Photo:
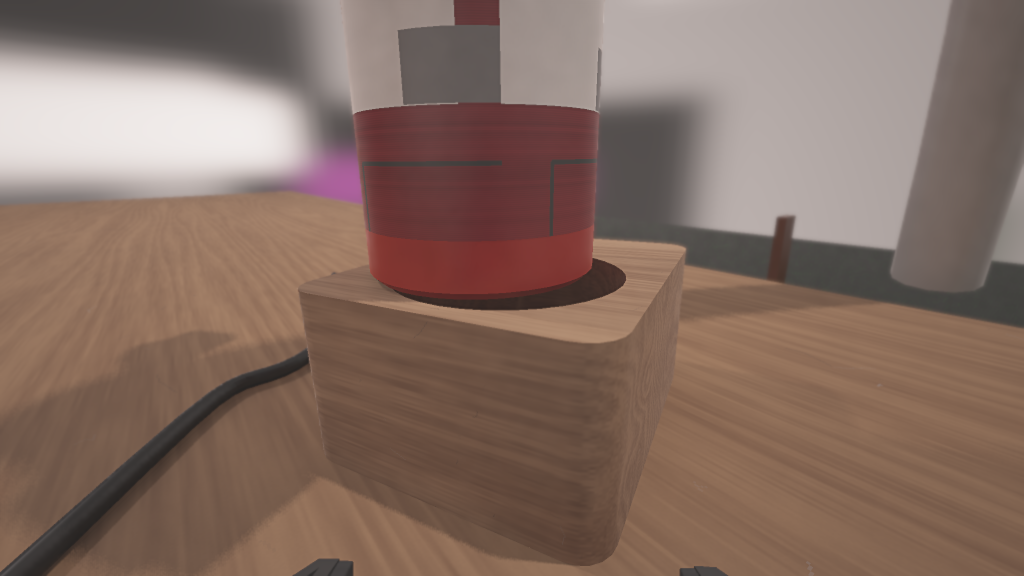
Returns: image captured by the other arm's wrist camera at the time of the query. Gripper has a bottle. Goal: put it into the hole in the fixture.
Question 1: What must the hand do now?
Shift the bottle 7 mm right and 5 mm toward the camera. Then guide it straight in.

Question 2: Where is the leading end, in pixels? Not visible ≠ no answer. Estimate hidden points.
(482, 267)

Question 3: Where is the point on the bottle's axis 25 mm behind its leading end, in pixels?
(480, 182)

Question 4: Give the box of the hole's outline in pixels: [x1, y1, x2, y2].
[390, 250, 625, 310]

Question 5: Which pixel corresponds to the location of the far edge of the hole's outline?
(504, 250)

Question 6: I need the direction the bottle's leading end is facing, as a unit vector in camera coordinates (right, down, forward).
[0.01, 0.96, 0.29]

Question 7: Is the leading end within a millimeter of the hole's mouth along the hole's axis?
yes

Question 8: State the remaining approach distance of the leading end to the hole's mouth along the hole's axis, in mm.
1 mm

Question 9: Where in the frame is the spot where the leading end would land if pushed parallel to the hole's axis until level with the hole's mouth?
(482, 269)

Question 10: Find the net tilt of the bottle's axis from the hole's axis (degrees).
1
